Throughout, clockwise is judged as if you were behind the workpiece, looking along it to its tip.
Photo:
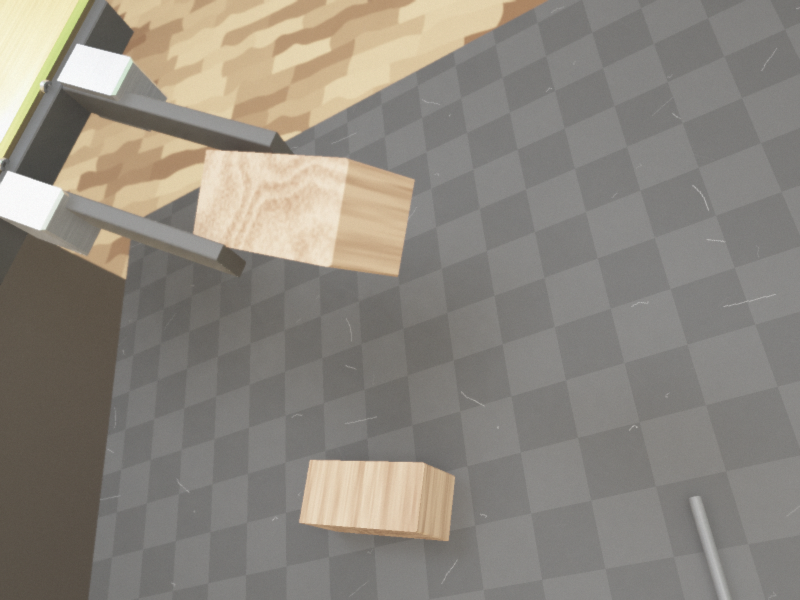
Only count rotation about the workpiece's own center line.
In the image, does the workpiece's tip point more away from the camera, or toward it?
Toward

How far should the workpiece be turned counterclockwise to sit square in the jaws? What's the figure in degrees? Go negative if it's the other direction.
19

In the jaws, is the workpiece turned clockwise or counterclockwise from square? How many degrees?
Clockwise, 19°
